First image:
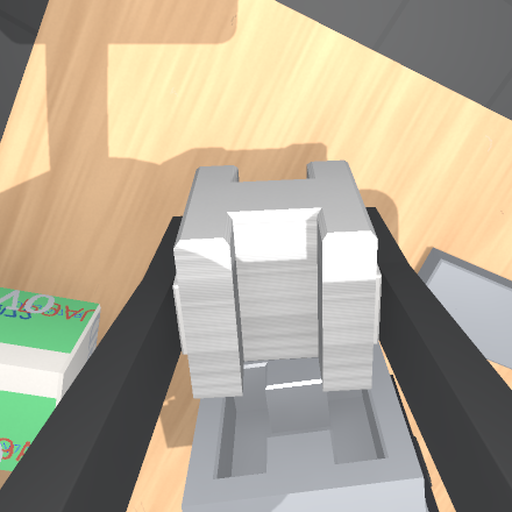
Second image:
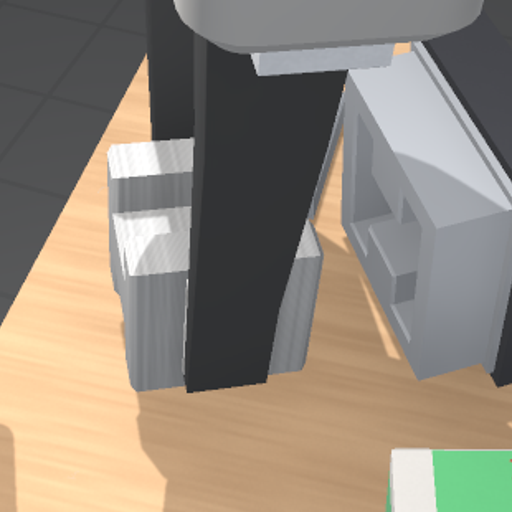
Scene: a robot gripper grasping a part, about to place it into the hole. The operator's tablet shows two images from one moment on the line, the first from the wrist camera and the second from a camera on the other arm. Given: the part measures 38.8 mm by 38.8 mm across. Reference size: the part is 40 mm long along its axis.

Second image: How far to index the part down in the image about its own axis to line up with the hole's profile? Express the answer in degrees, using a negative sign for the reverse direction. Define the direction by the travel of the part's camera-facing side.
0
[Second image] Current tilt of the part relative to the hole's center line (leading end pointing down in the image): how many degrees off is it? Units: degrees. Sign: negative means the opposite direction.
8
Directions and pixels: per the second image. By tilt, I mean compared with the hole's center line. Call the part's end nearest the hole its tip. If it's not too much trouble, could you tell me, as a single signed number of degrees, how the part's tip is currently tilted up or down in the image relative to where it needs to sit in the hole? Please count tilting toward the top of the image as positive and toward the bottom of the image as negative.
-8°
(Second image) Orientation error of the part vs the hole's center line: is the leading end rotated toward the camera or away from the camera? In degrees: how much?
away, 2°
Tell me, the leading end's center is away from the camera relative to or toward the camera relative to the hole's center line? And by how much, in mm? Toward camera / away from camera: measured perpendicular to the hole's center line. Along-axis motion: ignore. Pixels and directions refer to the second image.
toward, 1.6 mm
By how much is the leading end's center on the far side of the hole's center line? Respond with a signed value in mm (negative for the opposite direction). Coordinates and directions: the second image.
-1.6
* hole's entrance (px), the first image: [296, 406]
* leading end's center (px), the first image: [280, 338]
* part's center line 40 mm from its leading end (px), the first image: [273, 194]
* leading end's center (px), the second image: [295, 250]
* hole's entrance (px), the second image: [382, 225]
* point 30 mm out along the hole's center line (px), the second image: [258, 256]
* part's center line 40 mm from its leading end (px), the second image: [119, 269]
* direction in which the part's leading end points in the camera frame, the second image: [0.97, -0.10, 0.21]
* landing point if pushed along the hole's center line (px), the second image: [384, 227]
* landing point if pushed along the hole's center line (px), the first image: [290, 409]
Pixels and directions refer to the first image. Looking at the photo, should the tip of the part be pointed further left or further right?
It should be pointed further right.
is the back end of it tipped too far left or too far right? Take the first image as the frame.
right
